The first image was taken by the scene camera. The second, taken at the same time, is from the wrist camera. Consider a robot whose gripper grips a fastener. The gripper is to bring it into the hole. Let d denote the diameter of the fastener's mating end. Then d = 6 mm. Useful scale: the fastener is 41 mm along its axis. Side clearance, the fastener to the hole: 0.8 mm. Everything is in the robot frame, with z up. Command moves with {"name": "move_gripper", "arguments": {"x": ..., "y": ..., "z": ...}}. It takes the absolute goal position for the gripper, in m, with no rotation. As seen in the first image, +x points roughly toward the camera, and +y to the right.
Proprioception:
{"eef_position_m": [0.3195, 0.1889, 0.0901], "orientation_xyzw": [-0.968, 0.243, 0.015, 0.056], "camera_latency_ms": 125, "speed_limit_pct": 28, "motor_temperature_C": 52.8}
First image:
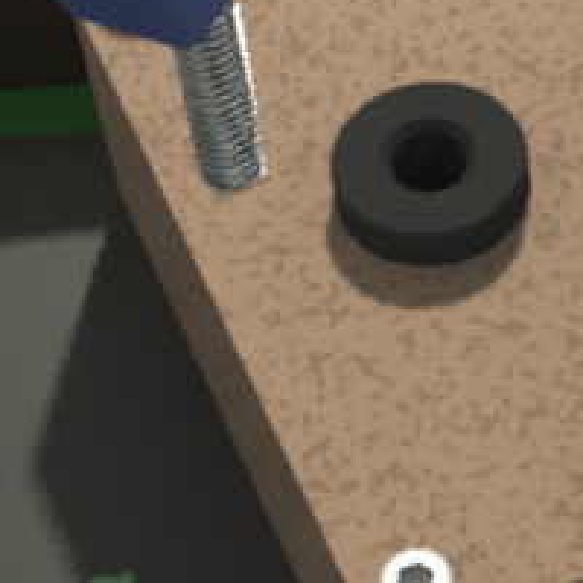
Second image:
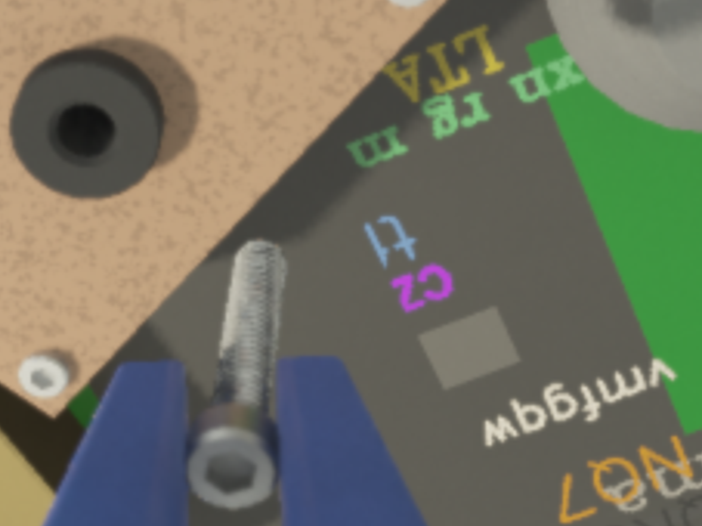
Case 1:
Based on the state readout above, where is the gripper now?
[0.3195, 0.1889, 0.0901]

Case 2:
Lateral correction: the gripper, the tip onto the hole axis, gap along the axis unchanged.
{"name": "move_gripper", "arguments": {"x": 0.3018, "y": 0.2047, "z": 0.0901}}
